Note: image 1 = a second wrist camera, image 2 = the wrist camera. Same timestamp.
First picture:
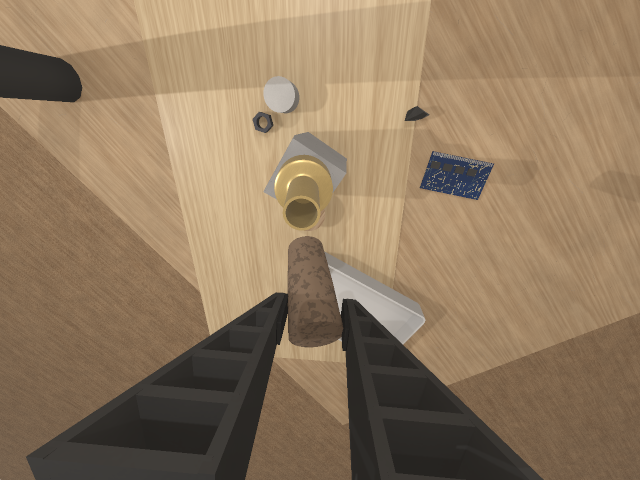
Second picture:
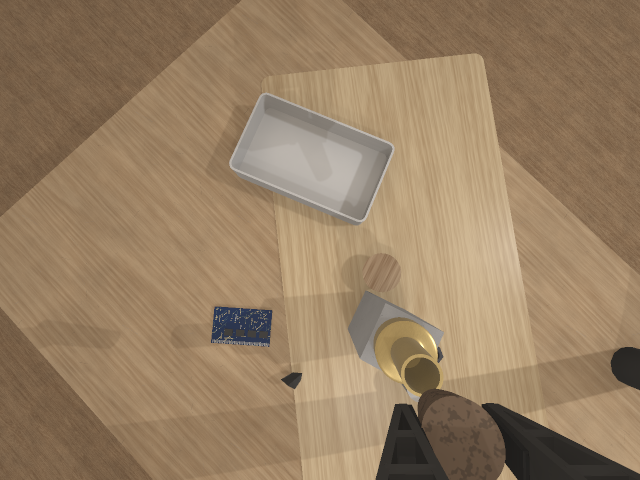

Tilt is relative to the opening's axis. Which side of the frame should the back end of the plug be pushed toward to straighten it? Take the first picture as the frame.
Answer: Left
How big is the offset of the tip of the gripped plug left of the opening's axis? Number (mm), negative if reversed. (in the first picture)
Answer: -3
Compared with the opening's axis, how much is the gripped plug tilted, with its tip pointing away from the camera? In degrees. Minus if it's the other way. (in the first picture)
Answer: -16.0
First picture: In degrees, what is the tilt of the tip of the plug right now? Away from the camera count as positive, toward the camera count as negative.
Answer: -16.0°
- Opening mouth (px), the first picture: x=301, y=213
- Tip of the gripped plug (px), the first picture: x=305, y=248
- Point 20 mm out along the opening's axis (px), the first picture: x=300, y=227
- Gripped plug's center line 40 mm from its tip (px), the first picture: x=315, y=325
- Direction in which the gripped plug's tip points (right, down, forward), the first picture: [-0.13, -0.71, 0.70]
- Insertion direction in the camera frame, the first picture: [-0.03, -0.48, 0.88]
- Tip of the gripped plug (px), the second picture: x=438, y=411
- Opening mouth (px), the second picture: x=422, y=375
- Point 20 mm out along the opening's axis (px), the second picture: x=432, y=390
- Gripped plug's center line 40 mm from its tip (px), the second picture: x=458, y=435
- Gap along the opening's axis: 42 mm
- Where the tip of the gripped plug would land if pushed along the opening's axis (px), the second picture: x=415, y=375
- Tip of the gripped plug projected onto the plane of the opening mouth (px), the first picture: x=307, y=214
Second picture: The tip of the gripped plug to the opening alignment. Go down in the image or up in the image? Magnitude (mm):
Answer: 0 mm
